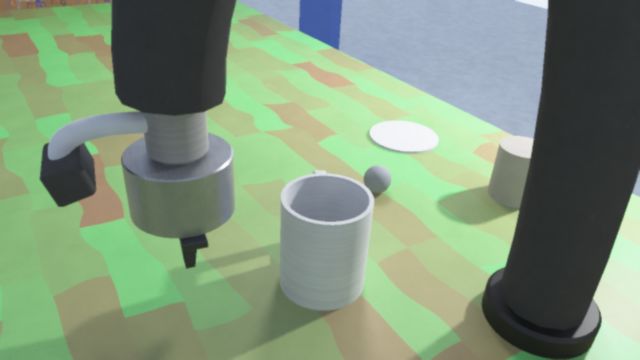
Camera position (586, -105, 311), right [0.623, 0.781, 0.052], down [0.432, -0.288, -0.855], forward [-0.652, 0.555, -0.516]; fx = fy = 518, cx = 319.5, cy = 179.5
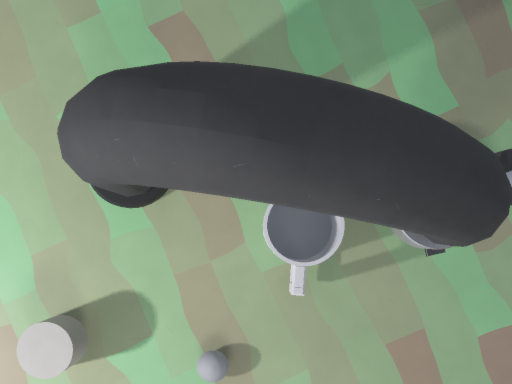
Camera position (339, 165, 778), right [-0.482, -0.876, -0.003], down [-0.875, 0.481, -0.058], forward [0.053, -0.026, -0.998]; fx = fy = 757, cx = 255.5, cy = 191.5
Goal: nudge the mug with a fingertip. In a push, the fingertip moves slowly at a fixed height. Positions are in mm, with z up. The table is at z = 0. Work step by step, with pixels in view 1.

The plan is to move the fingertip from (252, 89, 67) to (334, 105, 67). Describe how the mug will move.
Center of mass: (323, 241)
Path: (240, 189) to (313, 230)
Looking along the push, its line passes 24 mm right of the center of mass.
Pushing on the right turns it counterclockwise.
Answer: It slides, and turns counterclockwise by about 45° (seen from above).
